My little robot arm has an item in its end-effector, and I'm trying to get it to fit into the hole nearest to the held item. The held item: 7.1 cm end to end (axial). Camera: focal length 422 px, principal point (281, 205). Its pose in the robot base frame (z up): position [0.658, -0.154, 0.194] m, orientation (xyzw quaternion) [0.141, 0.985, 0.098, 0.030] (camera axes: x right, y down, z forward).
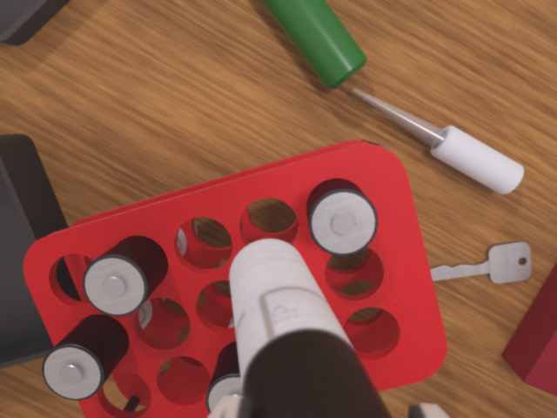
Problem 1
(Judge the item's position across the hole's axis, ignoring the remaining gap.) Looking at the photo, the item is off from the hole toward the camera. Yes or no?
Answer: No

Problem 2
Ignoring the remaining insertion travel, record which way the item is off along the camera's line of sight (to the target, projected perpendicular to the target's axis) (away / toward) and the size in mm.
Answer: Away, 3.5 mm

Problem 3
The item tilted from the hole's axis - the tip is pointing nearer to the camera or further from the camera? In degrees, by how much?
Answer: 1° nearer

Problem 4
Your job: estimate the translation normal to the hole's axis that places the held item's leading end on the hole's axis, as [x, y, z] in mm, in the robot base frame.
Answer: [0.7, -4.3, 0.0]

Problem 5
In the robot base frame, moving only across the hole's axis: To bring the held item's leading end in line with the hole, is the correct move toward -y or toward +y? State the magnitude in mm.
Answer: 4.3 mm -y

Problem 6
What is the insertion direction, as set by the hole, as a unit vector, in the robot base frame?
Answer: [0.00, 0.00, -1.00]

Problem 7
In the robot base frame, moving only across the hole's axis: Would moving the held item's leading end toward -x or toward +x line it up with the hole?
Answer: +x

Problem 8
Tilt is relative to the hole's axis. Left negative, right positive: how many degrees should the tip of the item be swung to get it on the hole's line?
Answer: 12°

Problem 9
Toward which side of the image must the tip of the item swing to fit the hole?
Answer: Right
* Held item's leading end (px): (267, 274)
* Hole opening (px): (268, 227)
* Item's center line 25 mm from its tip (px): (283, 322)
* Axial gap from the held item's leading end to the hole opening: 36.0 mm
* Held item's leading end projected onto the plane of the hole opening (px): (274, 238)
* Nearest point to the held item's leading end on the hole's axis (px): (260, 260)
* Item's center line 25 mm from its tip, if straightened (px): (260, 316)
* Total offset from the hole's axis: 4.4 mm
